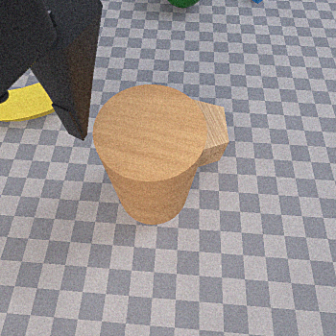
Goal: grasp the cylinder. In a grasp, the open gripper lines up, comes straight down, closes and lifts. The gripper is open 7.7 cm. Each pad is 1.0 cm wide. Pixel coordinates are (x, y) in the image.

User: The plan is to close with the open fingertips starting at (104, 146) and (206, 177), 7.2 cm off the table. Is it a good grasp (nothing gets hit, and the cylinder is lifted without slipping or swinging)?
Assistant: Yes.
